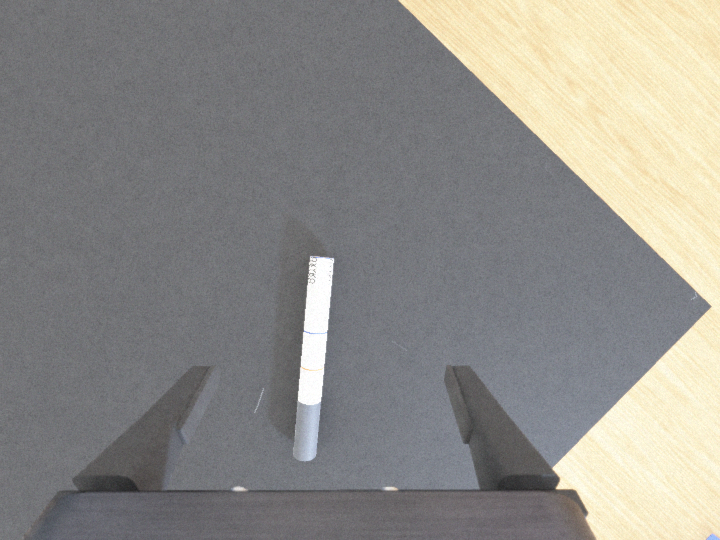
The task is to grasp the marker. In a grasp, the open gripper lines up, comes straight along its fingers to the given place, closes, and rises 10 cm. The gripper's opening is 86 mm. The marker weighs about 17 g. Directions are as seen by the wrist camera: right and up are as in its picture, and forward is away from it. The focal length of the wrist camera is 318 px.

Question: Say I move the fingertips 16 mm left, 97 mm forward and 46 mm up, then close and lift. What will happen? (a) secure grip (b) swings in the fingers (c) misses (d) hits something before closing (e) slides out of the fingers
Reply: a
